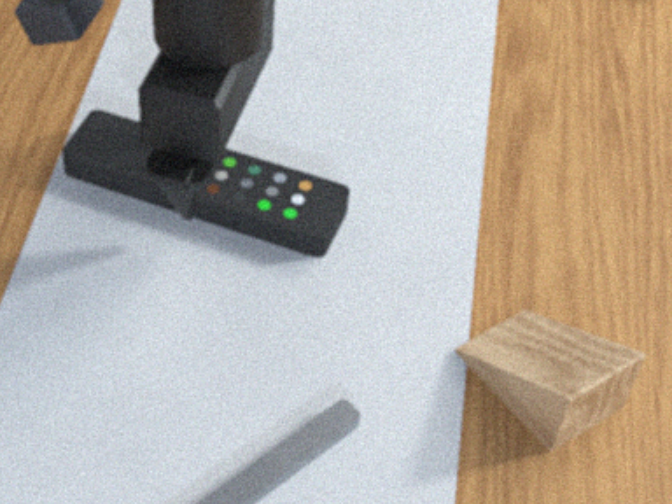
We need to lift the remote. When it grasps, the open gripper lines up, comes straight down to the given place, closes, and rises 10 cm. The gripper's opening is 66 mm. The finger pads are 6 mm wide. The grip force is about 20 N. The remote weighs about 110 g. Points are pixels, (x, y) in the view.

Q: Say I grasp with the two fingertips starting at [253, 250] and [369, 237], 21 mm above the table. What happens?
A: The fingers miss it, and close on air.
